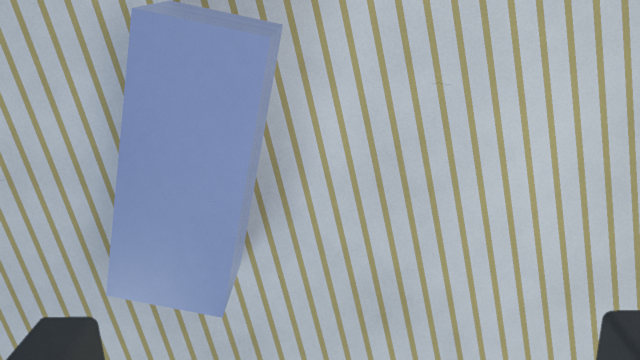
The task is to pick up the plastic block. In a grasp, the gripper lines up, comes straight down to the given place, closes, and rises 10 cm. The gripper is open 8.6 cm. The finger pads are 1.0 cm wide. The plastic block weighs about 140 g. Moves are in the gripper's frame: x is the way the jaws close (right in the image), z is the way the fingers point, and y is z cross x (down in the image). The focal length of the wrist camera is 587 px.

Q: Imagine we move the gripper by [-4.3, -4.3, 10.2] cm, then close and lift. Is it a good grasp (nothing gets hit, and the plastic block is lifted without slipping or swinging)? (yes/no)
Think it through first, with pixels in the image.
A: Open fingertips: [71, 41] and [340, 33]
Their height above the table: 2.5 cm
Way in: clear.
The fingers overlap it by 1.5 cm from their tips.
Width at the pads: 4.2 cm
Once gripped, the pads press on it about 5° from head-on.
Weight: about 140 g
Center of mass: [196, 157], 4.3 cm horizontally from the middle of where it's gripped
The pads can hold that.
Answer: yes
